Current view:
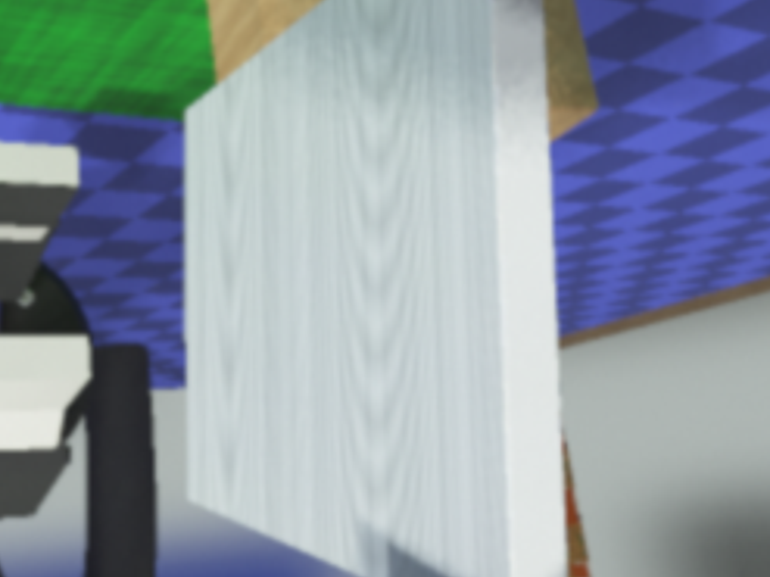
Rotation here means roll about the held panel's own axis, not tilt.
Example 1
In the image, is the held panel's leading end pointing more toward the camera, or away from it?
away
